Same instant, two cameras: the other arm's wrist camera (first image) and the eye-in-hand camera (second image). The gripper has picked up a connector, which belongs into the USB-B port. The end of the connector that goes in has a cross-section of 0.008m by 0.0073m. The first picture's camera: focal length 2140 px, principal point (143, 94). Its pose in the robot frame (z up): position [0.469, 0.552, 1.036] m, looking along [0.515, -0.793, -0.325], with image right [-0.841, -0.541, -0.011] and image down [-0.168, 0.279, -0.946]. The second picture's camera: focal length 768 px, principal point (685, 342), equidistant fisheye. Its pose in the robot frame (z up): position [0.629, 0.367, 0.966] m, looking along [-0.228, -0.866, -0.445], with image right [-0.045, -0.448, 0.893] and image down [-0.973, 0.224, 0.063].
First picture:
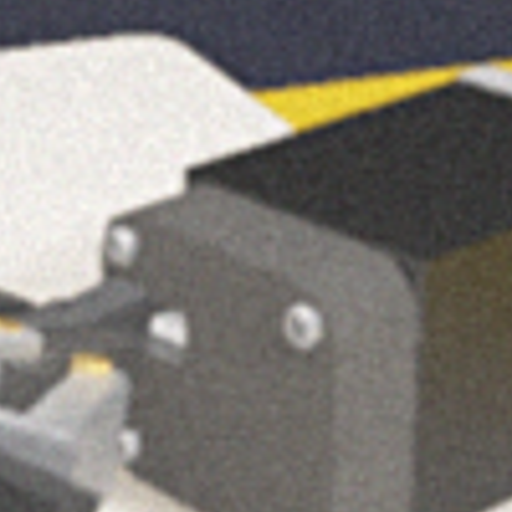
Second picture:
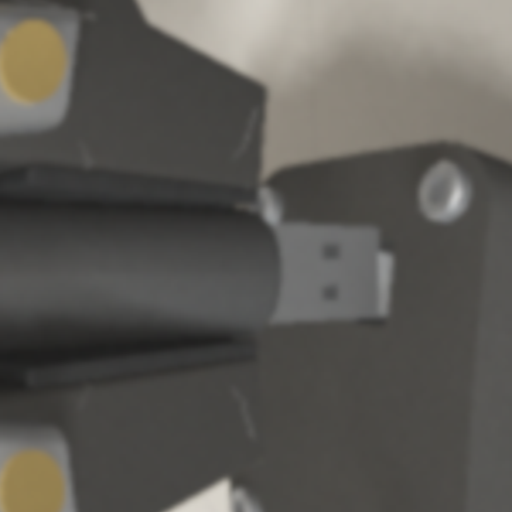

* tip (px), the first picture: (131, 307)
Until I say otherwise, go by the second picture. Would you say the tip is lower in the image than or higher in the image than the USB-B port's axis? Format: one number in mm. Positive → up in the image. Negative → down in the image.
+1
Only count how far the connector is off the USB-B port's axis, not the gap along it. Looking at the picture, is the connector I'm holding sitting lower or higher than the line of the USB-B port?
higher
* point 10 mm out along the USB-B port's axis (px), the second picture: (288, 271)
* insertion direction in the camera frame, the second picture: [0.44, 0.06, 0.90]
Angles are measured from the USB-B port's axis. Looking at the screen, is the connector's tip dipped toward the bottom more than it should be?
No
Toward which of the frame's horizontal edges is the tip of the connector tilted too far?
Toward the top edge
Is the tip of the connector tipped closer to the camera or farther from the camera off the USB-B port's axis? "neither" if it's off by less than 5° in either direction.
neither
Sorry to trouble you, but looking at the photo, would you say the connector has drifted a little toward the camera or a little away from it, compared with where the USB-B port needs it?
toward
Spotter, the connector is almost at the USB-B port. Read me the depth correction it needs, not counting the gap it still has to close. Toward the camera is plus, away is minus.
-6 mm
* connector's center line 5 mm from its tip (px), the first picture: (107, 319)
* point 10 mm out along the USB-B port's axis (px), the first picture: (112, 354)
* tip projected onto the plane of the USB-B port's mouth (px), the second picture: (402, 280)
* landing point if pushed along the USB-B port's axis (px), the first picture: (163, 295)
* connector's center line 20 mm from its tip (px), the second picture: (162, 273)
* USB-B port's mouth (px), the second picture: (365, 282)
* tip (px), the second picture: (356, 272)
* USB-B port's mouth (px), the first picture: (165, 333)
